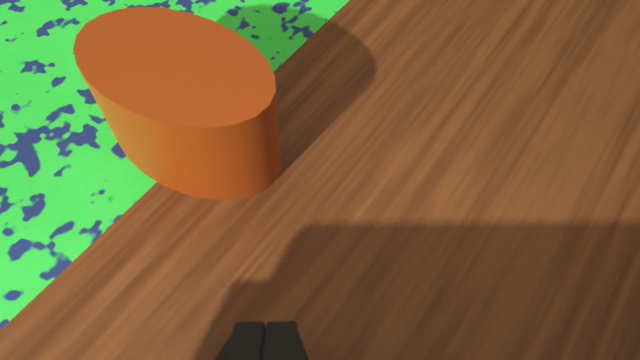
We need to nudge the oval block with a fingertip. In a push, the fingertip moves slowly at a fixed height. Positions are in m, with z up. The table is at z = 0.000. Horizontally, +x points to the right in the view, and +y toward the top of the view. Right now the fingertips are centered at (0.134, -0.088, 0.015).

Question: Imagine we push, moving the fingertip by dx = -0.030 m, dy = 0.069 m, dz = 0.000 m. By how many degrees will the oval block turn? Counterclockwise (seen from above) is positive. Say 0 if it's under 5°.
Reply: 0
